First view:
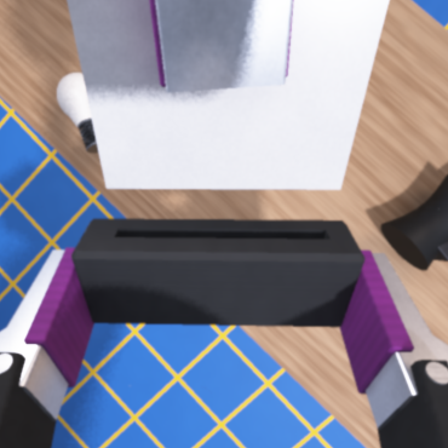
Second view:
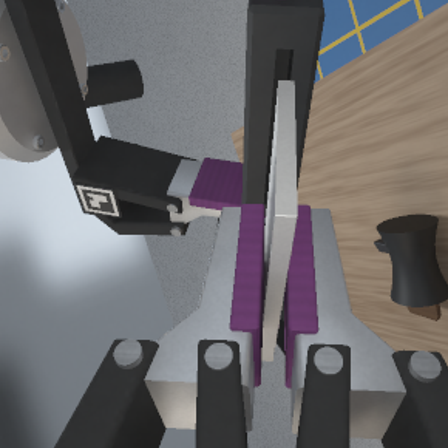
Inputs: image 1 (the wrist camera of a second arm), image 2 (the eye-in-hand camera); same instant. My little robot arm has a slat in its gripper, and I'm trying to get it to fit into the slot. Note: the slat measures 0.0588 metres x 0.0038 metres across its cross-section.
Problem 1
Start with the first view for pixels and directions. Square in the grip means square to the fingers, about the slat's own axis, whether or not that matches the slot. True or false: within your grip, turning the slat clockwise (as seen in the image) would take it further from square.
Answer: True
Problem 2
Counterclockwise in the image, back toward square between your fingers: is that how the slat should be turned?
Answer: Yes
